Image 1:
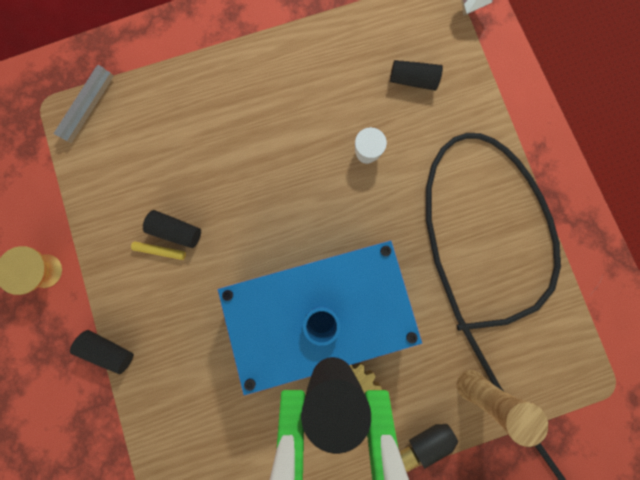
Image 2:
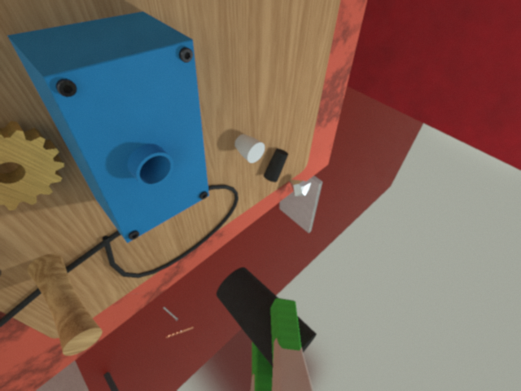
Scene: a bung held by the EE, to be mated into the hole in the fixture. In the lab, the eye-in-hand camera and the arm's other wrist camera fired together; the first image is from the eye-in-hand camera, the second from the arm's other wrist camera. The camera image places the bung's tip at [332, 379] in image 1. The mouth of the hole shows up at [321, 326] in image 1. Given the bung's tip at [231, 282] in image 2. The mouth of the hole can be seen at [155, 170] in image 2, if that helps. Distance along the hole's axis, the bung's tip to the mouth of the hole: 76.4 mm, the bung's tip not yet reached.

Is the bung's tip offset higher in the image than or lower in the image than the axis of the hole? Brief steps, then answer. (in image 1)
Tip at [332, 379], hole at [321, 326]
Gap along the axis ≈ 76.4 mm
Pushed straight in, it lands at [327, 342]
Its miss has a component of 15.7 px down in the image
Scale that way ≈ 1.78 px/mm
Offset = 15.7 / 1.78 = 8.8 mm
Final answer: Lower
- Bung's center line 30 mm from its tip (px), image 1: [335, 408]
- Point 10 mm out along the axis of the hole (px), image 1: [321, 329]
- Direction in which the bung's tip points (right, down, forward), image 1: [0.01, 0.12, 0.99]
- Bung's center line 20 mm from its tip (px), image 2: [266, 319]
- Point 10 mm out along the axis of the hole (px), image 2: [165, 180]
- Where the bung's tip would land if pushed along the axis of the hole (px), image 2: [139, 179]

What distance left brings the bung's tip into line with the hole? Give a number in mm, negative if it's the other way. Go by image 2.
-9.2

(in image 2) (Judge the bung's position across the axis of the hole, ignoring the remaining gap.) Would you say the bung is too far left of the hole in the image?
Yes
